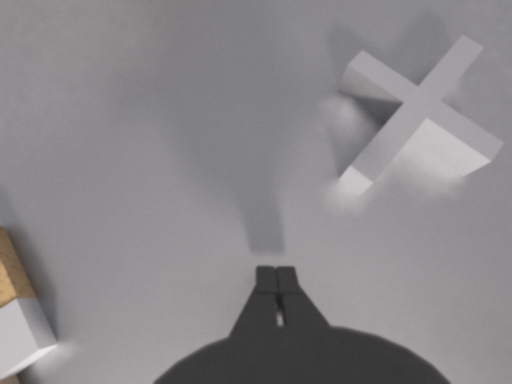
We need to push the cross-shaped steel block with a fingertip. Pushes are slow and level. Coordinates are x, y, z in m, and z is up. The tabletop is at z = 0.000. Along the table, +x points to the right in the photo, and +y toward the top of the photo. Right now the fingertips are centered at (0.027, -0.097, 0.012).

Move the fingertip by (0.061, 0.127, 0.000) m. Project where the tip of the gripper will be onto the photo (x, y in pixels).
(371, 62)

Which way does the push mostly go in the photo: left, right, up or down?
up

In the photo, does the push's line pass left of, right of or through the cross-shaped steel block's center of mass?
Left of it

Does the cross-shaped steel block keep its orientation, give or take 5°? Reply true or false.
false
